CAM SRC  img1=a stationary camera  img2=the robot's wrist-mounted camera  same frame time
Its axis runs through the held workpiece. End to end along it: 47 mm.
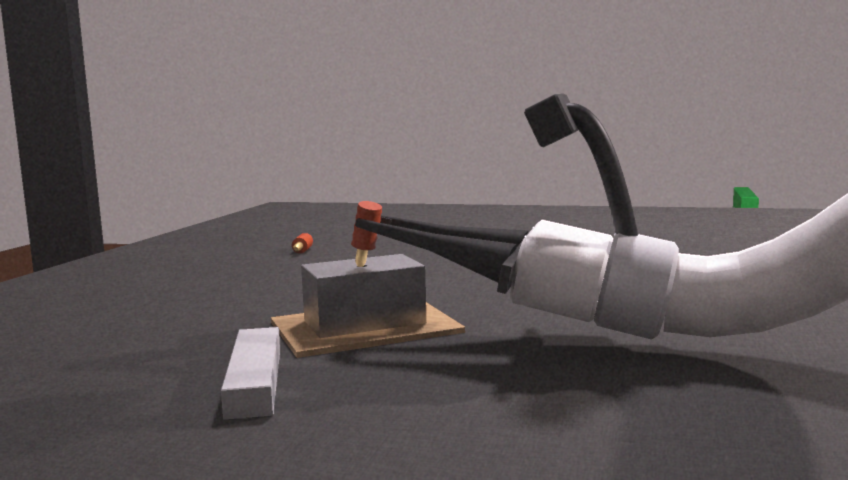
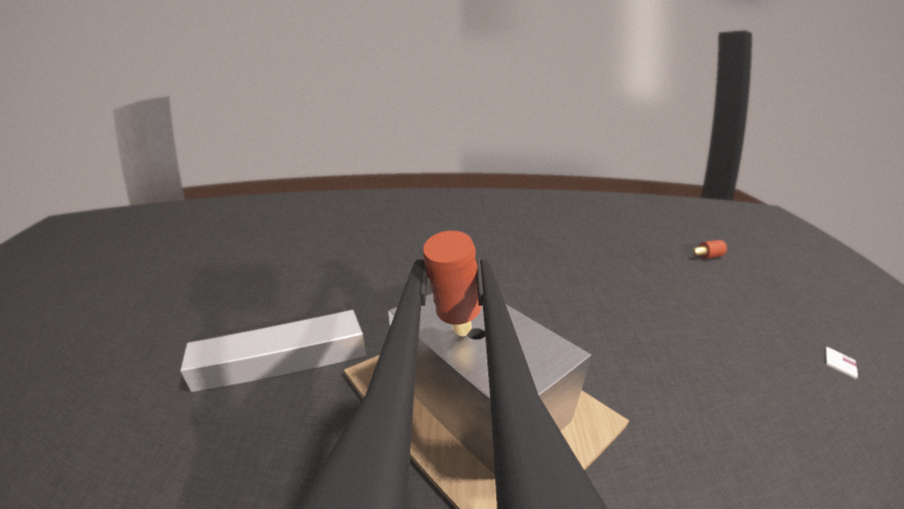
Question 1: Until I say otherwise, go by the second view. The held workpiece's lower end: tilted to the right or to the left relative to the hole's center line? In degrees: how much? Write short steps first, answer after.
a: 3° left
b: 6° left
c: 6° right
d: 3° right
Lower end at (462, 331)
30 mm back along its center line: (454, 282)
If it were straight, that would be at (463, 269)
The difference has a component of 8.9 px to the left
At about 2.66 px/mm, that's 8.9 / 2.66 = 3.3 mm
Its tail end leans asin(3.3 / 30) = 6° that way, so its lower end points to the right
Answer: c
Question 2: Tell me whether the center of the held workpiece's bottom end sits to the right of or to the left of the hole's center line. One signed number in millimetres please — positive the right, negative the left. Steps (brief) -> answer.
Lower end at (462, 331), hole at (476, 333)
Gap along the axis ≈ 1.5 mm
Pushed straight in, it lands at (462, 334)
Its miss has a component of 13.5 px to the left
Scale that way ≈ 2.34 px/mm
Offset = 13.5 / 2.34 = 5.8 mm
Answer: -5.8
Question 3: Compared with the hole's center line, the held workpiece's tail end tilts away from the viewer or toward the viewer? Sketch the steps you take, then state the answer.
If it were straight, the held workpiece would be seen about 53° from end-on
It's seen about 38° from end-on
Its tail end leans 53 - 38 = 15° toward the viewer, so its lower end points away from the viewer
Answer: Toward
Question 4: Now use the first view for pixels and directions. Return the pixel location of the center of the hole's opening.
(361, 265)
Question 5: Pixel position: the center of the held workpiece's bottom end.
(359, 265)
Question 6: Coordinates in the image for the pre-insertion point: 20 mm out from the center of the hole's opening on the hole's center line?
(360, 239)
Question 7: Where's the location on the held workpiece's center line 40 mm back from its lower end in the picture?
(368, 214)
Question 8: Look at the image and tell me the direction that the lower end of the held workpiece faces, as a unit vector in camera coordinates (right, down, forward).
[-0.19, 0.91, 0.37]
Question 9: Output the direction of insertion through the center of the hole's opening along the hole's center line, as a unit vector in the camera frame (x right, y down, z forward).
[0.03, 0.98, 0.18]
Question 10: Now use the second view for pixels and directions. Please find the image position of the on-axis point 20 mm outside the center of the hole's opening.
(477, 294)
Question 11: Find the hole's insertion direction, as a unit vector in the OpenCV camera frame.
[0.00, 0.90, 0.43]
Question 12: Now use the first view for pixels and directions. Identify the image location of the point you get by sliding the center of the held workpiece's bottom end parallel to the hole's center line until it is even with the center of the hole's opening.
(359, 267)
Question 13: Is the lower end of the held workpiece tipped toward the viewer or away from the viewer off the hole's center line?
Away
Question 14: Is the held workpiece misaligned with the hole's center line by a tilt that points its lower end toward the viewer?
No
